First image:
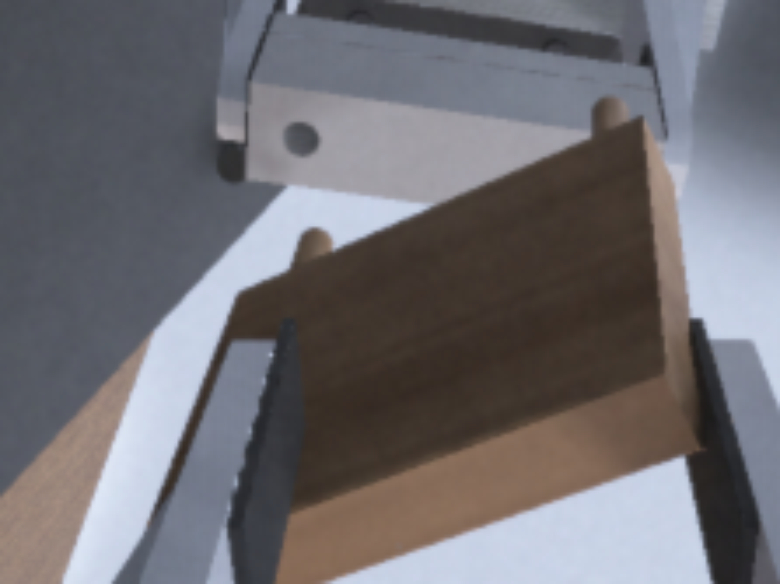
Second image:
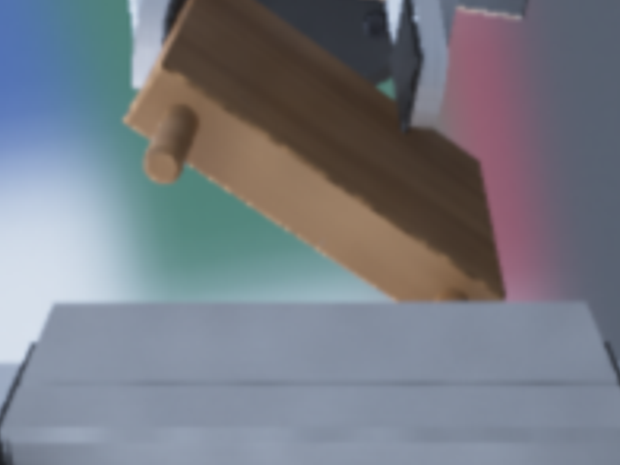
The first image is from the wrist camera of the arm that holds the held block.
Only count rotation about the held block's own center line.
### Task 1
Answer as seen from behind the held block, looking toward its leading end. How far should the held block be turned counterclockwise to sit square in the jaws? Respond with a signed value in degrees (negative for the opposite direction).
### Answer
-26.5
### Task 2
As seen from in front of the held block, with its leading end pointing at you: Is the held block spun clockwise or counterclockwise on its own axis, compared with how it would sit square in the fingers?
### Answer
Clockwise
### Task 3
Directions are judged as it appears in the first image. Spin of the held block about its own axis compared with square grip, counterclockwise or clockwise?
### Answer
Counterclockwise
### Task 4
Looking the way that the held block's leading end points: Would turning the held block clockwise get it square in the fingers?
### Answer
Yes
